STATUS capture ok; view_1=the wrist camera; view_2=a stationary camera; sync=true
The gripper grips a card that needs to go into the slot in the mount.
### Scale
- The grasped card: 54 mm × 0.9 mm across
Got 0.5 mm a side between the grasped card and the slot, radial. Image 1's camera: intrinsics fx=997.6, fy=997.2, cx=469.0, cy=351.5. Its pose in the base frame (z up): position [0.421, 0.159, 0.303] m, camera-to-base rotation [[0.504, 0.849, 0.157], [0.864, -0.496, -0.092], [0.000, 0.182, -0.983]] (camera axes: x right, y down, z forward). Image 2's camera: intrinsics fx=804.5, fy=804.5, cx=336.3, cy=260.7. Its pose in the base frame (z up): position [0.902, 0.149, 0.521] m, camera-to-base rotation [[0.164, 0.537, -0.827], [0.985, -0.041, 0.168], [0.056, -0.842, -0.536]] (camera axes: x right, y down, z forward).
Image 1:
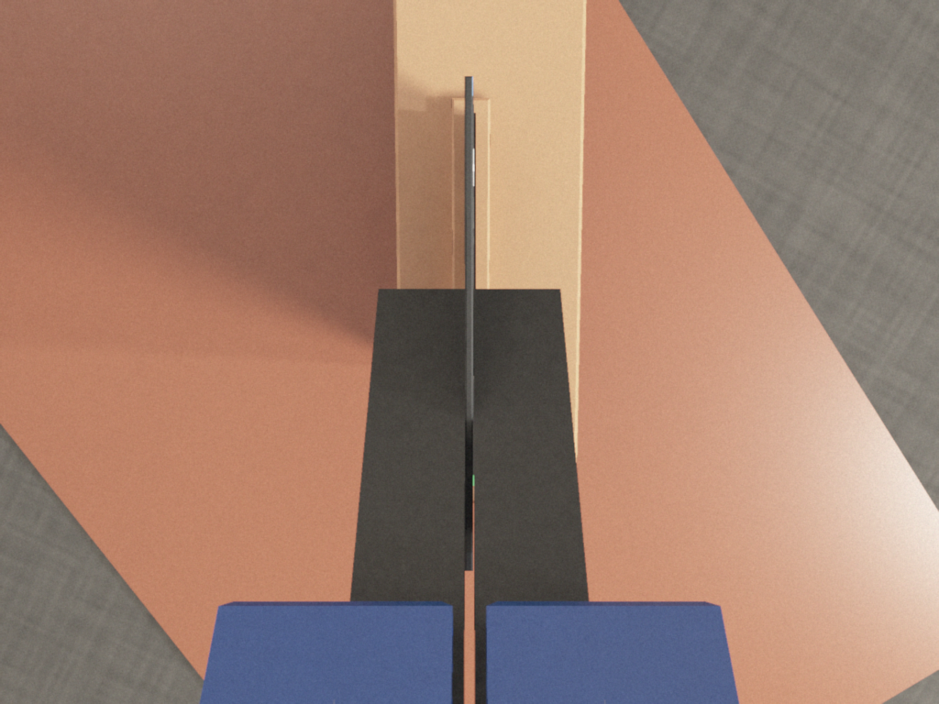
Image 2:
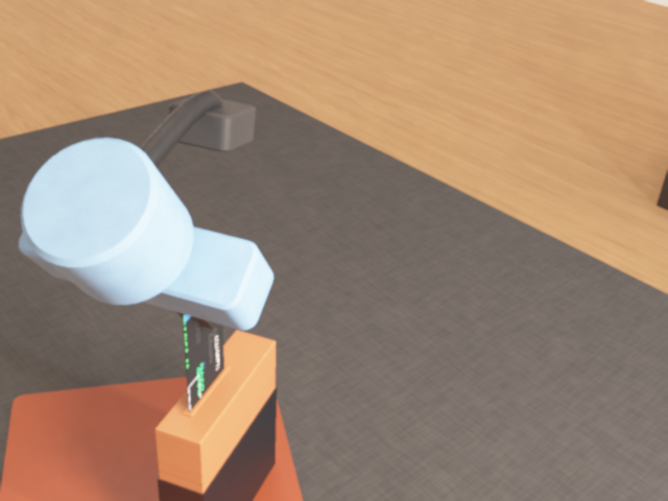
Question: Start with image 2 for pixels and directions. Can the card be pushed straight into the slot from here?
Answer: Yes. It's lined up and straight, so slide it straight in.
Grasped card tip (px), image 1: (471, 260)
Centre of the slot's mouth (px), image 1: (470, 259)
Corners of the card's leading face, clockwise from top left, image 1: (469, 123), (474, 123), (473, 390), (469, 390)
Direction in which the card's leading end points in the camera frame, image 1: [0.01, -0.18, 0.98]
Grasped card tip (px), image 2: (207, 388)
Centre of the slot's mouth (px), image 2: (207, 388)
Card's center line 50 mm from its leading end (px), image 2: (204, 335)
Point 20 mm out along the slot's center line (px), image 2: (206, 368)
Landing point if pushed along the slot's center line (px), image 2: (207, 388)
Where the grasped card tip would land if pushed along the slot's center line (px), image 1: (471, 260)
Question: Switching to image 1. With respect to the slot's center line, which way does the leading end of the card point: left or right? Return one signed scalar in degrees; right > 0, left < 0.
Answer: 0
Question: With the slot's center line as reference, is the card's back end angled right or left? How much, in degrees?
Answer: 0 deg
